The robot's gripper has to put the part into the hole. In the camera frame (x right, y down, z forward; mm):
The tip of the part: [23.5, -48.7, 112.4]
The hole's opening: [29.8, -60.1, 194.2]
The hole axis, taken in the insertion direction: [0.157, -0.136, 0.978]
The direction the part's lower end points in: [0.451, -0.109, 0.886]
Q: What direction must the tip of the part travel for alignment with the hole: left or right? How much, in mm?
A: 7 mm left
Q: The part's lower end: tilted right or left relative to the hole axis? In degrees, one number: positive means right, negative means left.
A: 18
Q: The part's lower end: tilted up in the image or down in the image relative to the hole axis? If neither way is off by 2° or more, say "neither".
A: neither
